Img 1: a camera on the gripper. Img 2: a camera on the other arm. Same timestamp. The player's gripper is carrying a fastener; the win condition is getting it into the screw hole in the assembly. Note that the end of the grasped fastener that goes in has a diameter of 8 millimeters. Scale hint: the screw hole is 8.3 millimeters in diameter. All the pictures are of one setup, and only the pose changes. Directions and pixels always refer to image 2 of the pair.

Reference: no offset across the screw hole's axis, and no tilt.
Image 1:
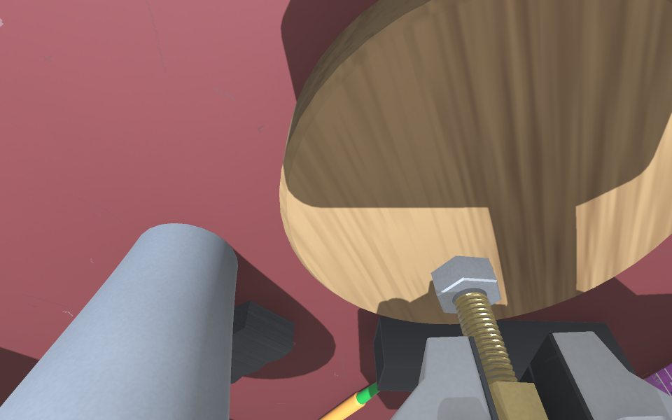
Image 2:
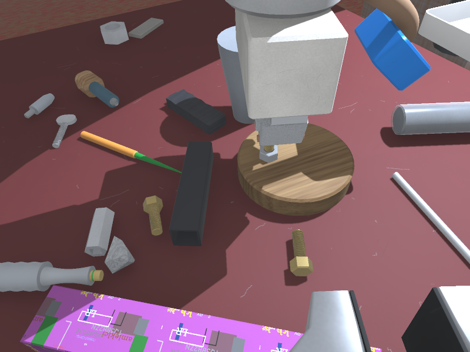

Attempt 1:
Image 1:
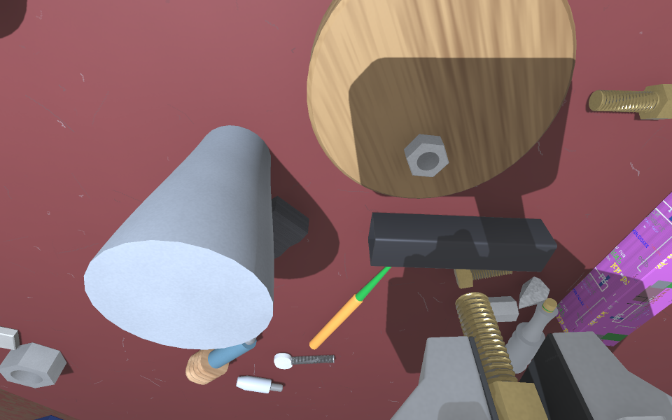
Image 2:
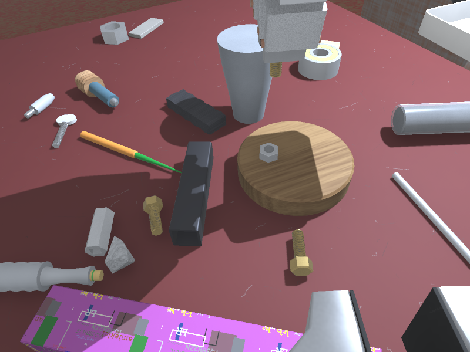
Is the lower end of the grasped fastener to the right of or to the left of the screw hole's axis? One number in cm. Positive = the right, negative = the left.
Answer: 0.15
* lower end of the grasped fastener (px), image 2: x=275, y=74
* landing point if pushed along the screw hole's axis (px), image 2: x=271, y=147

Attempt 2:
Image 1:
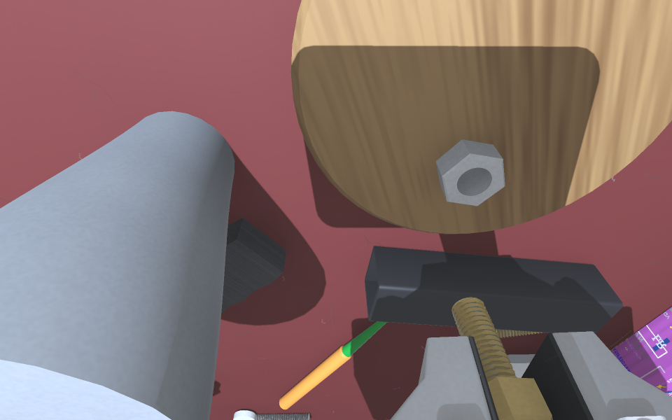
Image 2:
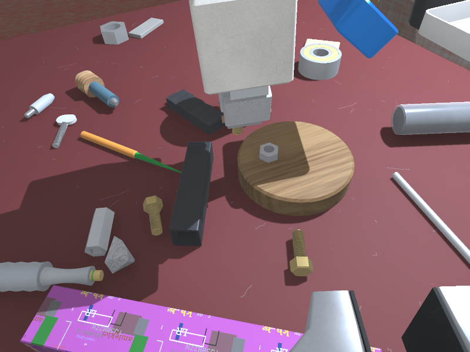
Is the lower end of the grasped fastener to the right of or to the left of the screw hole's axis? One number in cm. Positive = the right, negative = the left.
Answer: -2.43
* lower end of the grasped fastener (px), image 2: x=237, y=131
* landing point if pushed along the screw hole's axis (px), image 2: x=237, y=149

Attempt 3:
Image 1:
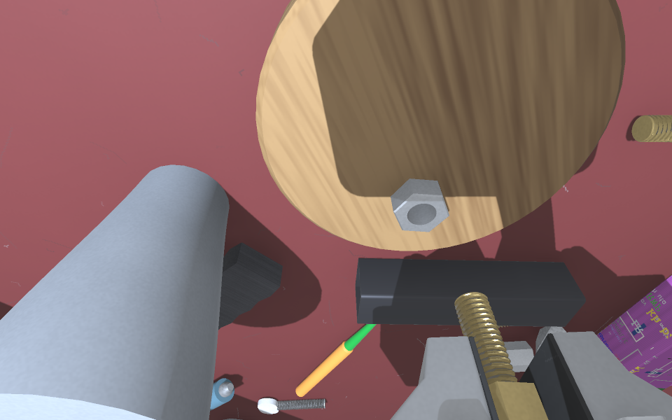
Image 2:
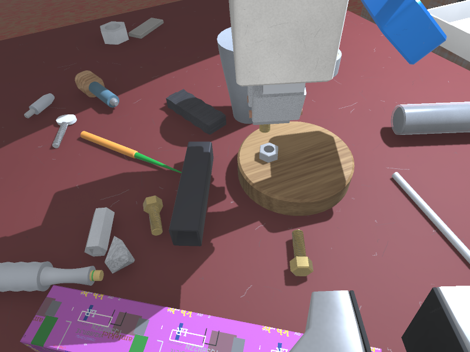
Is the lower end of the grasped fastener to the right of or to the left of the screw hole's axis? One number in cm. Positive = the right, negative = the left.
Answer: -0.39
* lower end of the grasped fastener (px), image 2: x=264, y=129
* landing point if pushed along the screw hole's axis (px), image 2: x=263, y=156
